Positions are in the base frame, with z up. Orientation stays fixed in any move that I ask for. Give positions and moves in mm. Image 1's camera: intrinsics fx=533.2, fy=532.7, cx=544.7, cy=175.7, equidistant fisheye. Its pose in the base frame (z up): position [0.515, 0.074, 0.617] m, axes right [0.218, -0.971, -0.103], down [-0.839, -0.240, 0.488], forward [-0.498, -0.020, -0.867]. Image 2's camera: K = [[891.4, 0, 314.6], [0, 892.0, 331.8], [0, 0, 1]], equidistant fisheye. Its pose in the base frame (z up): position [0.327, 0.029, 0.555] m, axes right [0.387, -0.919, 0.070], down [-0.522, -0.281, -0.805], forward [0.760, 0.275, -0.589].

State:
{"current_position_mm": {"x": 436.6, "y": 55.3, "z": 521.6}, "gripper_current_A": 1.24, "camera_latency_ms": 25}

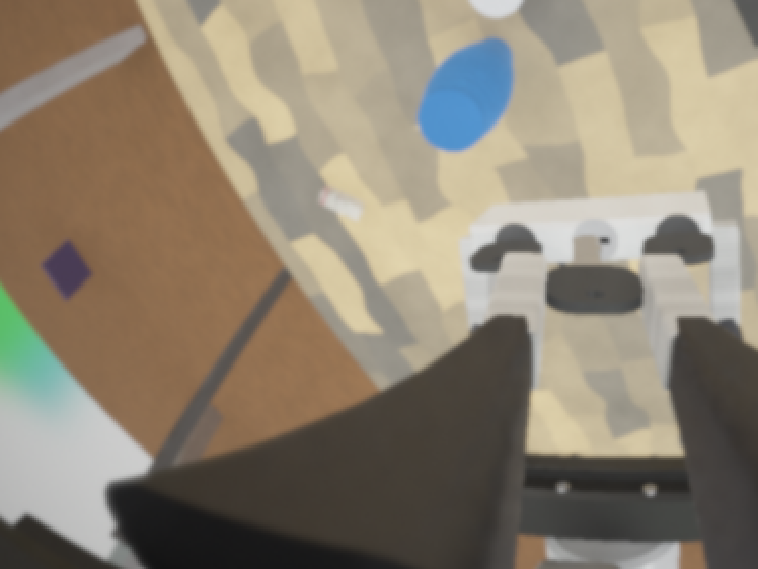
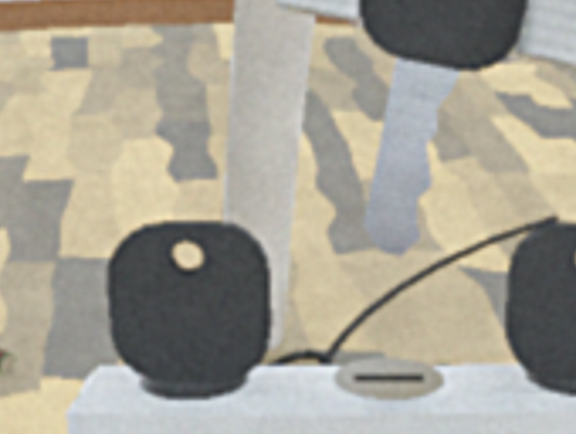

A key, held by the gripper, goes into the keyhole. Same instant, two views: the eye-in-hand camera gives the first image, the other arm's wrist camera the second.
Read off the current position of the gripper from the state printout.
{"x": 436.6, "y": 55.3, "z": 521.6}
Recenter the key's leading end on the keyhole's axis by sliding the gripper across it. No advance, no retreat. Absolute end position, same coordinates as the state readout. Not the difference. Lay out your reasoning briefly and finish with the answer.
Now at {"x": 436.6, "y": 55.3, "z": 521.6}
Move by {"x": -5.9, "y": -1.8, "z": 1.8}
x: 436.6 - 5.9 = 430.7
y: 55.3 - 1.8 = 53.5
z: 521.6 + 1.8 = 523.4
Final answer: {"x": 430.7, "y": 53.5, "z": 523.4}
